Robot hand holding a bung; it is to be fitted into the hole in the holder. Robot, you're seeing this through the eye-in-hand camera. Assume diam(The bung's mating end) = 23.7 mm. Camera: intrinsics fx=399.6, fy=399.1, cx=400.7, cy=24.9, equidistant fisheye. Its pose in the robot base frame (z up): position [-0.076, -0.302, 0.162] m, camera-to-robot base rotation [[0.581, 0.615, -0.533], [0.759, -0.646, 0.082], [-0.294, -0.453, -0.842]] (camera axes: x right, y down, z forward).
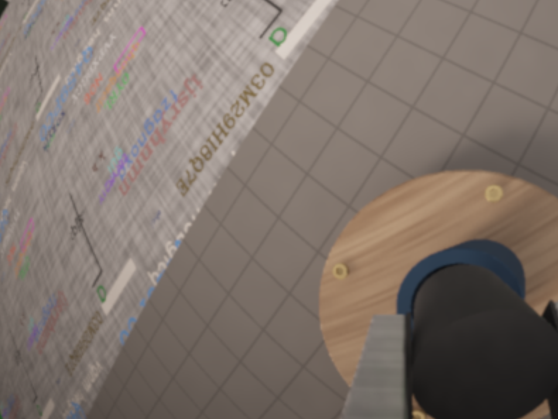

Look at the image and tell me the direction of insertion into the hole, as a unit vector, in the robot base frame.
[0.00, 0.00, -1.00]
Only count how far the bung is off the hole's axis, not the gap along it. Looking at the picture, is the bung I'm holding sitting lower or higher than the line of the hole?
higher
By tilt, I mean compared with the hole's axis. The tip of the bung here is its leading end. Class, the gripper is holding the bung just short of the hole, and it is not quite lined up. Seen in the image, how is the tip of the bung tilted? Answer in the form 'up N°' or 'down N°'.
up 11°
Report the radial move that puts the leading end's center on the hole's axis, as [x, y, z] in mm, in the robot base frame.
[0.4, -2.4, 0.0]
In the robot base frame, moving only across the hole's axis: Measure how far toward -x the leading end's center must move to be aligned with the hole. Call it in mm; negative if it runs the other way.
0
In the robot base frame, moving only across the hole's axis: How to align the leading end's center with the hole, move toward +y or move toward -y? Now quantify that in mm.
-y, 2 mm
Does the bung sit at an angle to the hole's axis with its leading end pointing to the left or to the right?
left
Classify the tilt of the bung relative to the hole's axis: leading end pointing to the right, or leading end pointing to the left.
left
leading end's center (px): (462, 306)
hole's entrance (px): (458, 308)
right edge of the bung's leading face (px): (508, 299)
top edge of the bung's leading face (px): (462, 264)
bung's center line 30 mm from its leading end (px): (487, 368)
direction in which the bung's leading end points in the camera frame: [0.00, 0.30, 0.95]
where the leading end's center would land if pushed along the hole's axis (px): (465, 302)
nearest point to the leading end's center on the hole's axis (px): (454, 313)
